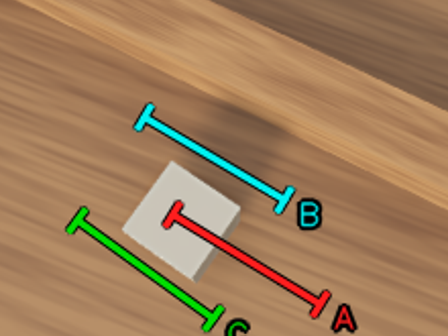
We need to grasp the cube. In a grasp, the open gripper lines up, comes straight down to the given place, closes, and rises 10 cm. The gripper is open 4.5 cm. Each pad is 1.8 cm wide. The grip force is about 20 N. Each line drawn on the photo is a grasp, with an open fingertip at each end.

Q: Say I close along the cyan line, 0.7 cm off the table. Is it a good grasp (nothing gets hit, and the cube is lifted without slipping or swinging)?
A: No
